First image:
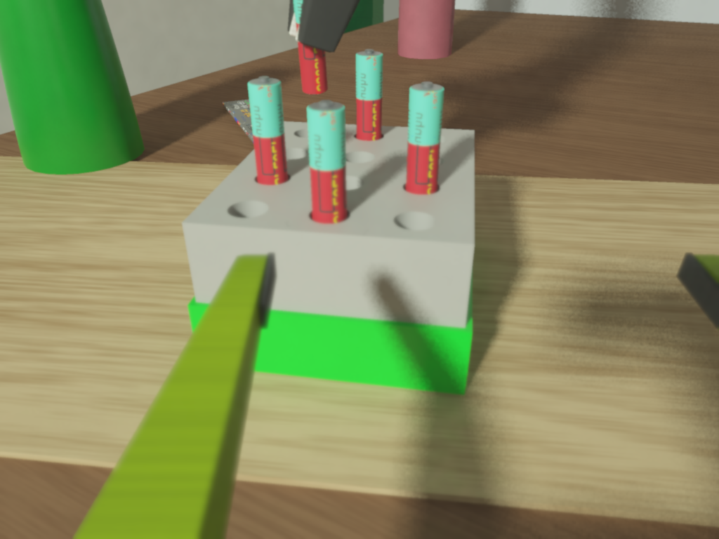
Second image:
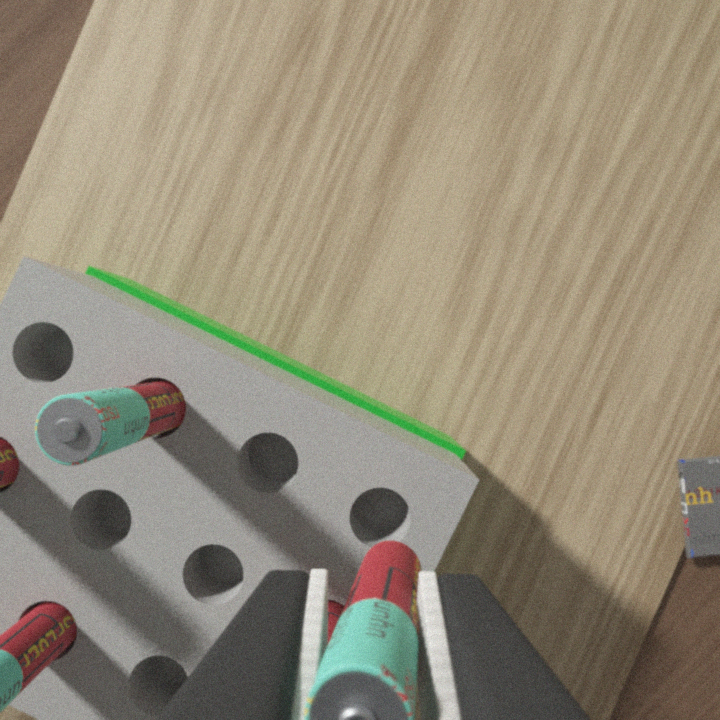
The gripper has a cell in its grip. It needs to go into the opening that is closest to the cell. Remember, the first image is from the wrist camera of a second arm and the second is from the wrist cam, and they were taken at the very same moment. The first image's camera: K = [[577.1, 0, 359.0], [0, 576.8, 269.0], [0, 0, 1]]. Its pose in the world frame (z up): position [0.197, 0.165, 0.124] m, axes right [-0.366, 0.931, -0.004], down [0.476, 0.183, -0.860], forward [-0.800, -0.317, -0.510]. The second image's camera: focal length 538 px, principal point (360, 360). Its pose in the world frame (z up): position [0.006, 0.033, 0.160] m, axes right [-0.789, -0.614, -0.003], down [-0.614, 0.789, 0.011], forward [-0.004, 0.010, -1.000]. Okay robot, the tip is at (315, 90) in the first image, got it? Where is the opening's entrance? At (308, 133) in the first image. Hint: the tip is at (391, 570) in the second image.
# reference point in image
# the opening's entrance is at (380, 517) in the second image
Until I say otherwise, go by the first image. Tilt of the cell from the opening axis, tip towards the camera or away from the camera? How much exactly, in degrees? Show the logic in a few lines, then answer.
Tip at (315, 90)
10 mm back along its center line: (313, 65)
If it were straight, that would be at (314, 64)
The difference has a component of 0.7 px towards the camera
At about 0.51 px/mm, that's 0.7 / 0.51 = 1.4 mm
Its rear end leans asin(1.4 / 10) = 8° that way, so its tip points away from the camera
Final answer: 8 deg away

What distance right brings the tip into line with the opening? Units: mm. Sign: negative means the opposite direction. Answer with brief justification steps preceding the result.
Tip at (315, 90), opening at (308, 133)
Gap along the axis ≈ 17.3 mm
Pushed straight in, it lands at (317, 131)
Its miss has a component of 8.3 px right
Scale that way ≈ 2.36 px/mm
Offset = 8.3 / 2.36 = 3.5 mm
Final answer: -3.5

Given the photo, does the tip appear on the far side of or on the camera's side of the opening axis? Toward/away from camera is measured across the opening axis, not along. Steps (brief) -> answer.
The first image: tip at (315, 90), opening at (308, 133)
The second image: tip at (391, 570), opening at (380, 517)
Let g be the gap along the axis, d the offset away from the first image's camera, and s the offset to the right in the first image
s ≈ 3.5 mm
In the first image it looks 17.2 mm out along the axis: 0.95 g + 0.3 d = 17.2
In the second image it looks 1.0 mm across the axis (right is positive): 0.95 d - 0.31 s = 1.0
Solving: g = 17.4 mm, d = 2.2 mm
Final answer: Far side

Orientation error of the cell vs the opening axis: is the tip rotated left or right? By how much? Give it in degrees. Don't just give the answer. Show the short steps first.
Tip at (315, 90)
10 mm back along its center line: (313, 65)
If it were straight, that would be at (314, 64)
The difference has a component of 1.1 px left
At about 2.49 px/mm, that's 1.1 / 2.49 = 0.4 mm
Its rear end leans asin(0.4 / 10) = 2° that way, so its tip points right
Final answer: 2 deg right
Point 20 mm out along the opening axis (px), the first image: (306, 84)
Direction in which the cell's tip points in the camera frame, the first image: [0.04, 0.78, 0.63]
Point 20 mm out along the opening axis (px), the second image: (384, 553)
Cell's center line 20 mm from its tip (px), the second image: (381, 617)
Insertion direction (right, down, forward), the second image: [0.00, -0.01, 1.00]
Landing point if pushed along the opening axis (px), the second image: (387, 536)

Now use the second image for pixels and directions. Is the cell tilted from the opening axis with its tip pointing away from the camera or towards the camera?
Away

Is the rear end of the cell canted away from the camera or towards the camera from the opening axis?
Towards
